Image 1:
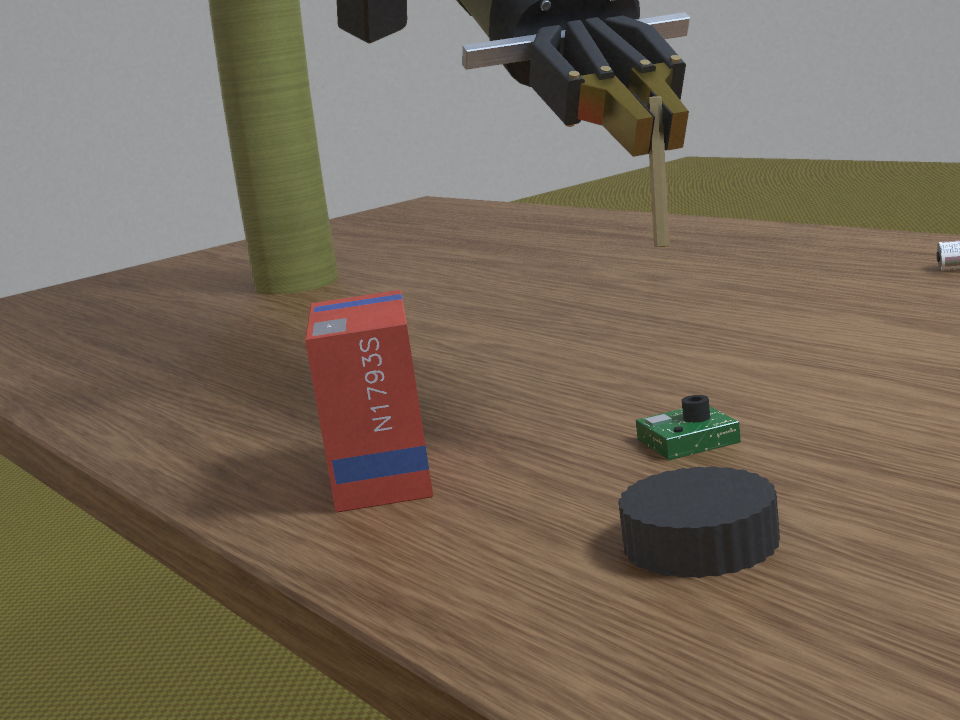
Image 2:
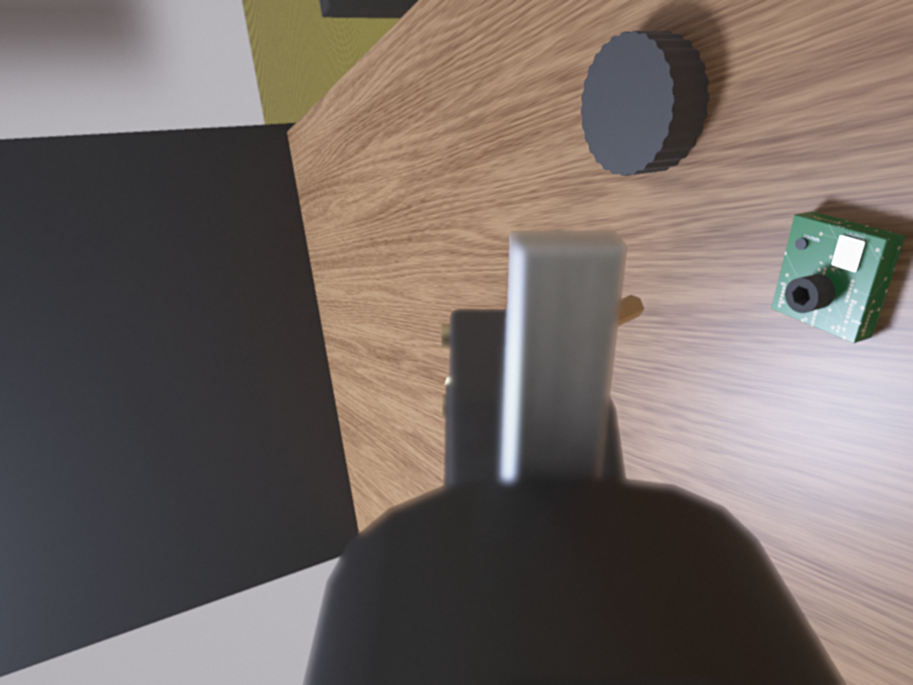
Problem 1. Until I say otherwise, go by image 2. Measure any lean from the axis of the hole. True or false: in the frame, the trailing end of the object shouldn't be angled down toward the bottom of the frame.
True
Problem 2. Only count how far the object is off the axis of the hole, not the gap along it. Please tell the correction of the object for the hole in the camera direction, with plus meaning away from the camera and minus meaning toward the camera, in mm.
+3.7 mm
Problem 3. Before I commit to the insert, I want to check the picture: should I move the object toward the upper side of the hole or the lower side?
Move it toward the lower side in the picture.
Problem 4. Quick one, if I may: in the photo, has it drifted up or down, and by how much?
Up, 9.1 mm
